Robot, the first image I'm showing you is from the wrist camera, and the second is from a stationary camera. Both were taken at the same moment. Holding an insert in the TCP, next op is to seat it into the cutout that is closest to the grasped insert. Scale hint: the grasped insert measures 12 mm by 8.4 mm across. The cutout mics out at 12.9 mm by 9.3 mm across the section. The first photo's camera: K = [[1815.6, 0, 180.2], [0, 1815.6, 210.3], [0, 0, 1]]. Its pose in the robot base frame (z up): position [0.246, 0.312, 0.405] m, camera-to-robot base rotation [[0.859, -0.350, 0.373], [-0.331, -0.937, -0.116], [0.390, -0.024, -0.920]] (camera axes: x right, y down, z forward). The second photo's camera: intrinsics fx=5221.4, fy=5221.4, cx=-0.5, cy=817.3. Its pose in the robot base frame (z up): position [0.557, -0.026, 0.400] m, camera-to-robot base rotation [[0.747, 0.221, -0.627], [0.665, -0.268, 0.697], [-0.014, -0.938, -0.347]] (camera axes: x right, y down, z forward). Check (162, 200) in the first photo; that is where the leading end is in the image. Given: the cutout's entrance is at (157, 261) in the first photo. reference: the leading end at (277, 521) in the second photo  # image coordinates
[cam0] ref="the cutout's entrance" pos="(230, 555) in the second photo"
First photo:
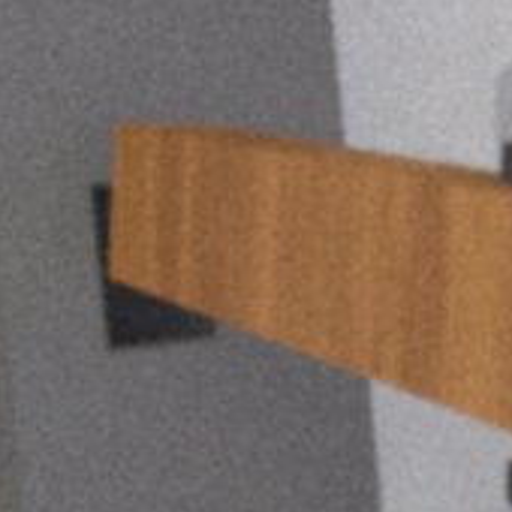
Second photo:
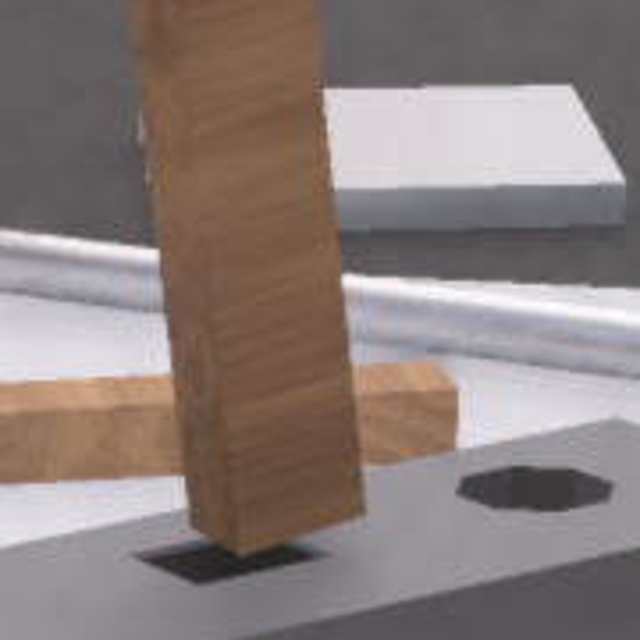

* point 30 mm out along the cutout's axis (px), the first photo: (333, 262)
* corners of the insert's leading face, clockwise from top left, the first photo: (115, 123), (213, 124), (207, 275), (109, 277)
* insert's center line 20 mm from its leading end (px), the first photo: (278, 231)
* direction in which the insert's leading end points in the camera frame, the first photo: [-0.41, -0.11, 0.91]
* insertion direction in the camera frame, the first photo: [-0.39, 0.02, 0.92]
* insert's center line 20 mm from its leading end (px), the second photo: (253, 293)
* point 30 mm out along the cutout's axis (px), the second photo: (230, 198)
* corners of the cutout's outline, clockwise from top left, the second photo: (133, 555), (260, 528), (327, 555), (199, 583)
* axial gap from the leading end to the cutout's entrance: 2.1 mm
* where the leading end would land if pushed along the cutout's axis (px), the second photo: (277, 545)
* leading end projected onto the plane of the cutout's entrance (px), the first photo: (152, 201)
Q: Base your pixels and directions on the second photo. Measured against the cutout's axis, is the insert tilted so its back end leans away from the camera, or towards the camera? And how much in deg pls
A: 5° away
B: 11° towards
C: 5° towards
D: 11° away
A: C
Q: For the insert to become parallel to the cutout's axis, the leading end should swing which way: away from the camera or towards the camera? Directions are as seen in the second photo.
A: towards
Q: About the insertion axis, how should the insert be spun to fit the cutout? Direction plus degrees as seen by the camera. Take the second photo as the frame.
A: CCW 5°
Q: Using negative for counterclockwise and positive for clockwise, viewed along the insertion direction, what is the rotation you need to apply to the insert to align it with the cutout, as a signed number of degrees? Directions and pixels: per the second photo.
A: -5°
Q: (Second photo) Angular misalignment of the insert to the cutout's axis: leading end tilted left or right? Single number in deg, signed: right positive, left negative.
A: 6
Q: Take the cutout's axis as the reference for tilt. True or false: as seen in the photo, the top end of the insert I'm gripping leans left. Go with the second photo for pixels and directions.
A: True
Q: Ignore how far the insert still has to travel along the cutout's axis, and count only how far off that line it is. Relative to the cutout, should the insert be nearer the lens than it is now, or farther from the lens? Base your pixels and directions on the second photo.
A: Nearer
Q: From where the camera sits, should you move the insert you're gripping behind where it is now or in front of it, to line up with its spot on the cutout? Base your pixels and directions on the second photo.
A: In front
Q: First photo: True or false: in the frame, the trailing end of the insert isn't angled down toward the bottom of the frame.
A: False
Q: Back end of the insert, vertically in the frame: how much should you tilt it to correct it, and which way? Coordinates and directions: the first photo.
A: 8°, up
